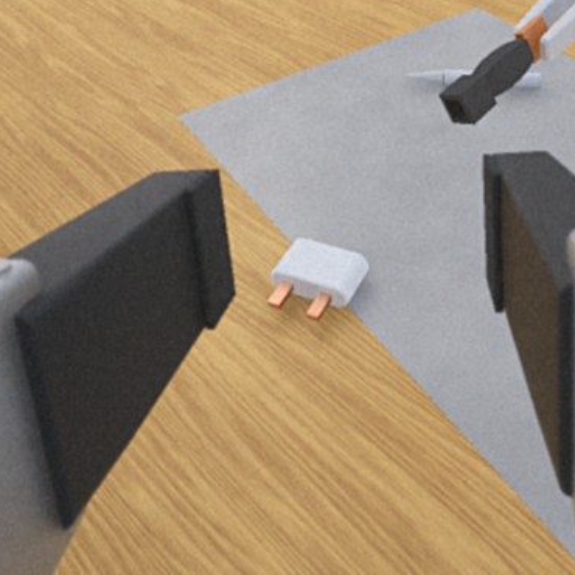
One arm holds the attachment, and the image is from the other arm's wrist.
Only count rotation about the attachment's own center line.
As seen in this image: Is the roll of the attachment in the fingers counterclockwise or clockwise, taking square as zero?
Counterclockwise
